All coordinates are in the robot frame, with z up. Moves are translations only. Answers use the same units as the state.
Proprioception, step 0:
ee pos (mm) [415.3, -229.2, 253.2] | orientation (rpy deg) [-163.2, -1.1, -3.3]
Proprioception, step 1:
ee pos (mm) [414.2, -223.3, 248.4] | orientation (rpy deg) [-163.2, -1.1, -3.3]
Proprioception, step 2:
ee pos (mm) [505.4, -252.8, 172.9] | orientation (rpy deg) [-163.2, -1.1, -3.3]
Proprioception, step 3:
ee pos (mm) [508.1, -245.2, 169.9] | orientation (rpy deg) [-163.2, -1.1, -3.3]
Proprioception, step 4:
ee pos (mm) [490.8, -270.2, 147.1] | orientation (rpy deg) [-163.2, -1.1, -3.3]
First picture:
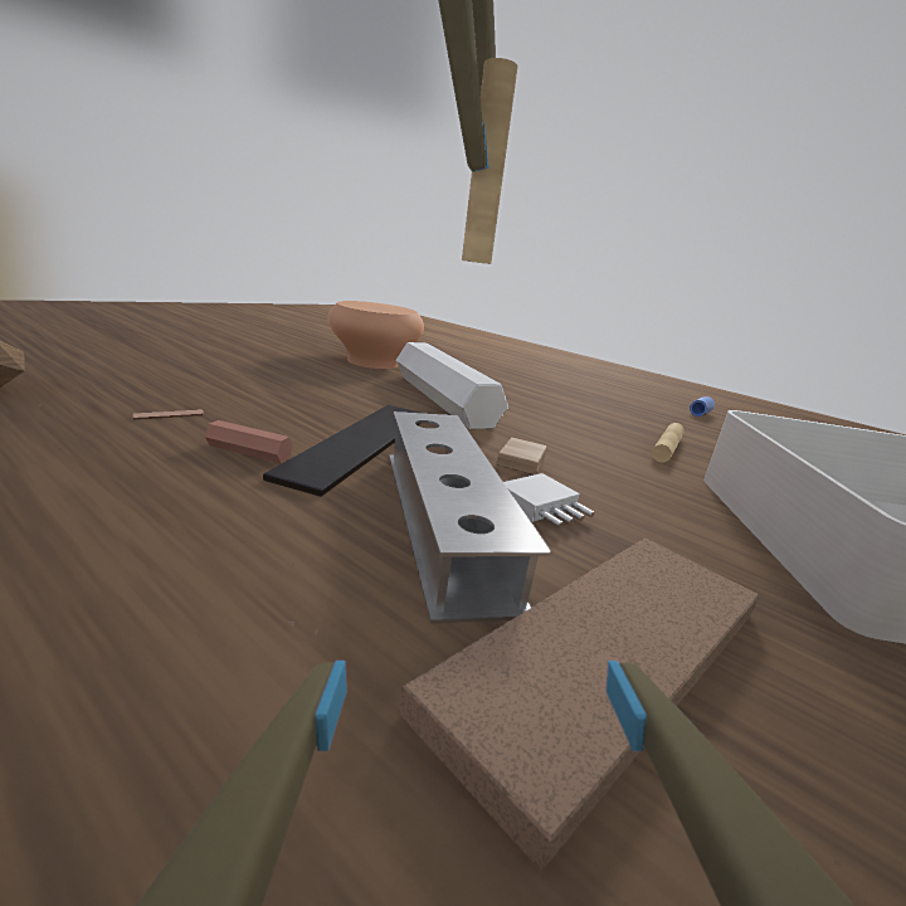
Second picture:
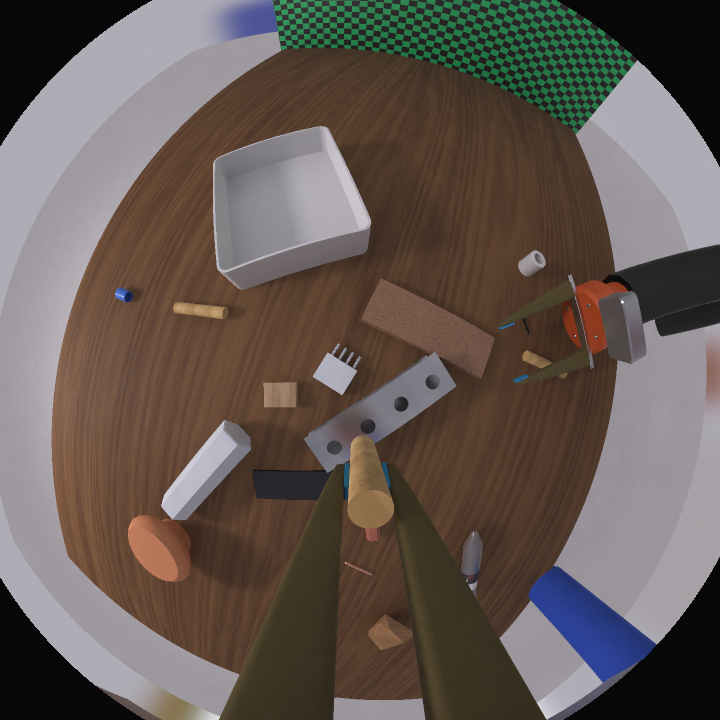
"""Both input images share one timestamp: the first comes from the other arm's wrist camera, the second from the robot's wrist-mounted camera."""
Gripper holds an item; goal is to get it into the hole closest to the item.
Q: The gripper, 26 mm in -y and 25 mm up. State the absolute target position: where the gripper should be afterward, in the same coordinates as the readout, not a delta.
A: [490.8, -296.2, 172.1]
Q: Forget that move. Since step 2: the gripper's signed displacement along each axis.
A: [-14.6, -17.4, -25.8]
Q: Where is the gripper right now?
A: [490.8, -270.2, 147.1]
